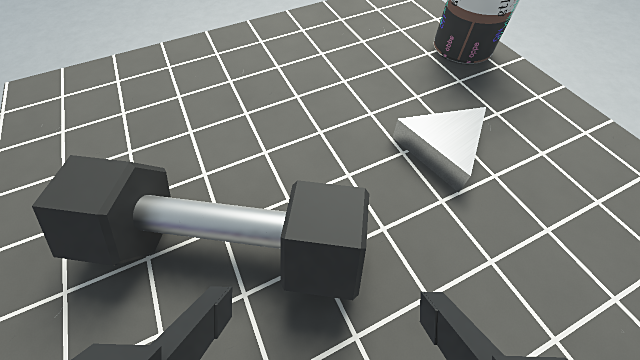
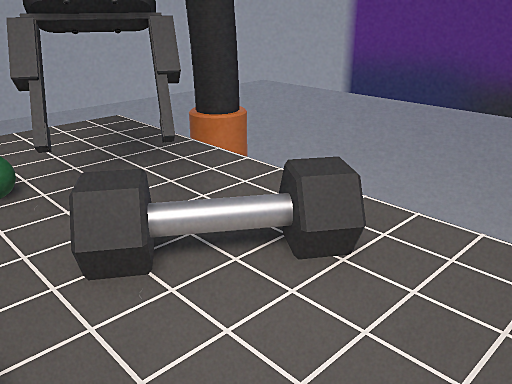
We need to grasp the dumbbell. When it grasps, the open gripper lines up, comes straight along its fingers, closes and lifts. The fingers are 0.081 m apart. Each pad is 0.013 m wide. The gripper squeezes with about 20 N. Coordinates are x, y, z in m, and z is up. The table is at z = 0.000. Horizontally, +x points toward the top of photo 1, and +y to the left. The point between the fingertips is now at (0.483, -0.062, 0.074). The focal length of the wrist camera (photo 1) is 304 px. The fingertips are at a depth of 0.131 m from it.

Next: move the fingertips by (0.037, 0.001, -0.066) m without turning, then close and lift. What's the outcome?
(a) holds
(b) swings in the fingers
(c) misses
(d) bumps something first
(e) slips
b

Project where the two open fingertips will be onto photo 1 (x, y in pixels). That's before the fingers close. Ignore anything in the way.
(263, 265) and (382, 268)
